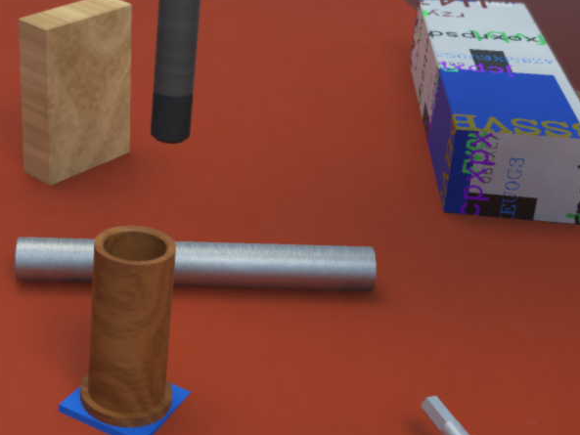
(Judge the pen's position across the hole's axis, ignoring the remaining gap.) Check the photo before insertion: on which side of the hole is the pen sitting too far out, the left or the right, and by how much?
The right, 7 mm
